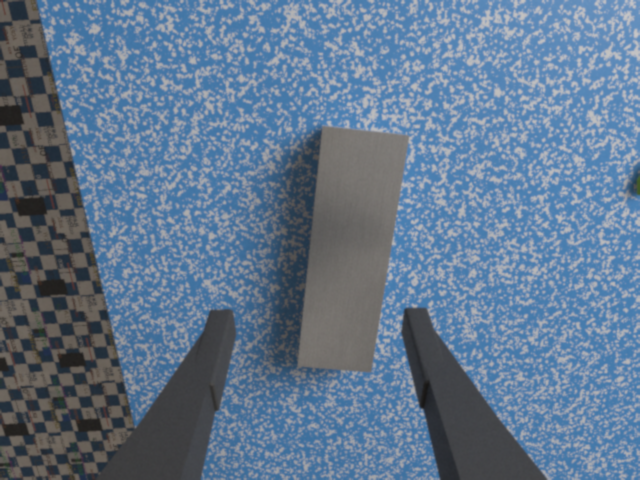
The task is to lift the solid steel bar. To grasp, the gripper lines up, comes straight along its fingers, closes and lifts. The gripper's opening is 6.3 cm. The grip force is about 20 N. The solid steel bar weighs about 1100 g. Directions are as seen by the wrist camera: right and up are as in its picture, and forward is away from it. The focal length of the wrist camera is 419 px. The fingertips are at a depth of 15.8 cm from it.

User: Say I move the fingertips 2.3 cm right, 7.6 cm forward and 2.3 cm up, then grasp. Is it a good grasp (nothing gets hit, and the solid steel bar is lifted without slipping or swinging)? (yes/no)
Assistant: yes

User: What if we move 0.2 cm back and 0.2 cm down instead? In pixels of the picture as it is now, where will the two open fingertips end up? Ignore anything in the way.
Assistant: (233, 329) and (403, 328)

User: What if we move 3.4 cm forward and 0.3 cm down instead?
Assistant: (250, 314) and (387, 312)

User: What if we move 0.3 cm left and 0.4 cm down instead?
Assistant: (226, 332) and (393, 331)

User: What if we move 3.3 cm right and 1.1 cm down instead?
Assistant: (322, 350) and (489, 348)

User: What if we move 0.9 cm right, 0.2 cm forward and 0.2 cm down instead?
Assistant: (258, 327) and (423, 325)

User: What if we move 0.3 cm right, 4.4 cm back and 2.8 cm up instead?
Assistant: (213, 249) and (445, 247)

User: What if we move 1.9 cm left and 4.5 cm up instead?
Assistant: (185, 203) and (352, 202)

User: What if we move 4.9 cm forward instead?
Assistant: (255, 302) and (382, 301)
